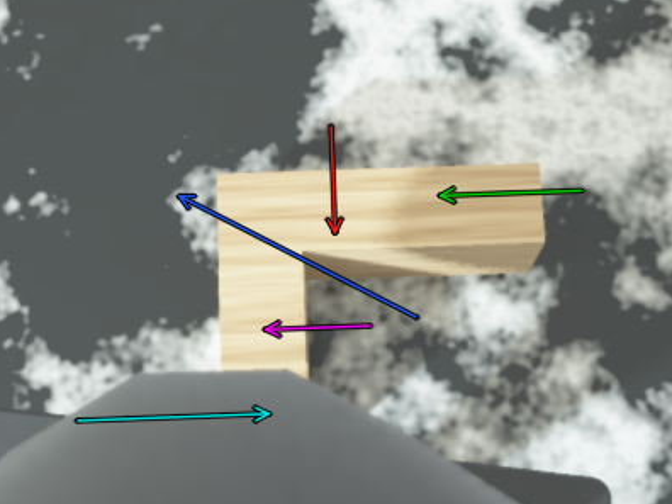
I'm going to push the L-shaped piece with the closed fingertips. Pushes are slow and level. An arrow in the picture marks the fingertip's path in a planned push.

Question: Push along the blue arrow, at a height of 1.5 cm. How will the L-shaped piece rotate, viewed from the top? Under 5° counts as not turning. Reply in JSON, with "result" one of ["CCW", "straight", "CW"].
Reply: {"result": "CW"}
